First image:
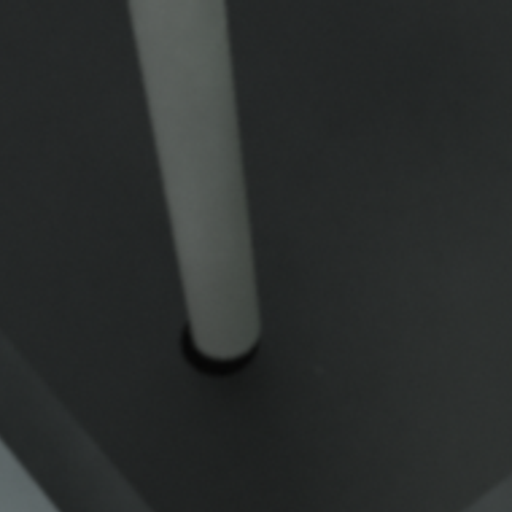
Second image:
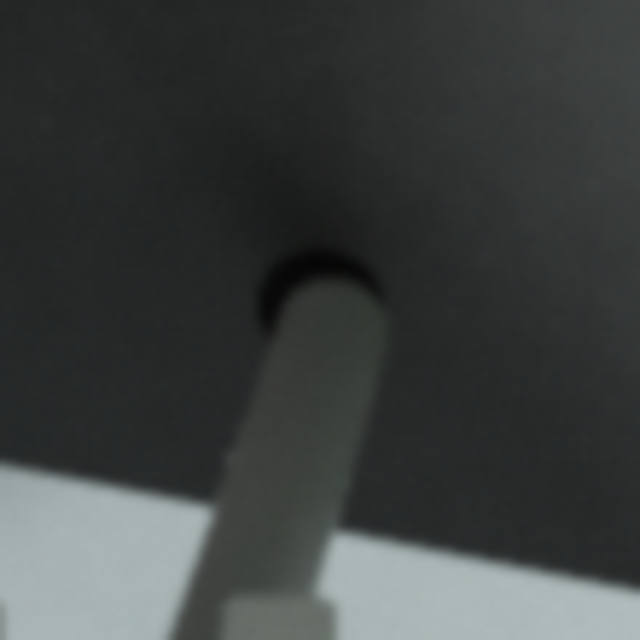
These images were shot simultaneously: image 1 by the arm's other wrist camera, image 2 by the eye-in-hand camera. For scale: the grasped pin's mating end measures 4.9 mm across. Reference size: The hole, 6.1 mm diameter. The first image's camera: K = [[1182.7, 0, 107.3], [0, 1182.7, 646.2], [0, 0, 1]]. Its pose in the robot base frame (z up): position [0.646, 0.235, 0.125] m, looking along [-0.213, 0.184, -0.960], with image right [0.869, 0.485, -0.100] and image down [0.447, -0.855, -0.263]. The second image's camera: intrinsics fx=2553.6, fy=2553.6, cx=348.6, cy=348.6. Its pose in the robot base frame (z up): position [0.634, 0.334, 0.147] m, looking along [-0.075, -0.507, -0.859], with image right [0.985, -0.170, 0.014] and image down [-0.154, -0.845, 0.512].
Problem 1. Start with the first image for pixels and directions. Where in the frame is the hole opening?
x=219, y=341
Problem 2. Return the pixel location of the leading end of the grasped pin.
x=227, y=332
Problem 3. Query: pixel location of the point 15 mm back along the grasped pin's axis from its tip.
x=204, y=183
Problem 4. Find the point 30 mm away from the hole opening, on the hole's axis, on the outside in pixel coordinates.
x=214, y=47
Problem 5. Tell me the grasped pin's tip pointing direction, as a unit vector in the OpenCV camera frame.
[0.19, 0.39, 0.90]
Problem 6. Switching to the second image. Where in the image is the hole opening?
x=319, y=304
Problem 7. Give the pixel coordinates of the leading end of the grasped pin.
x=335, y=326
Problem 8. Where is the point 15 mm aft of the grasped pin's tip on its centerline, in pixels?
x=282, y=493
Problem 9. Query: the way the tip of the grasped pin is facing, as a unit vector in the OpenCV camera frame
[0.14, -0.46, 0.88]
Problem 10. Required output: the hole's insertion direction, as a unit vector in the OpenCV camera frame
[-0.01, -0.51, 0.86]
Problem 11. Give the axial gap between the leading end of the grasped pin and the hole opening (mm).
2.0
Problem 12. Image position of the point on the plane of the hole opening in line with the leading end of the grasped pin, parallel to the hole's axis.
x=335, y=304
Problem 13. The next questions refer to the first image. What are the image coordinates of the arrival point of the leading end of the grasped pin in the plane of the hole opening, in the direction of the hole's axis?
x=227, y=346
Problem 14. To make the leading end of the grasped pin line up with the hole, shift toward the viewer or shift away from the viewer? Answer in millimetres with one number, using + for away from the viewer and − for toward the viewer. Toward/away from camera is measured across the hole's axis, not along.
0.5
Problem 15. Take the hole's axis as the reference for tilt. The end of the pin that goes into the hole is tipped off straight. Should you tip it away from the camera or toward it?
away
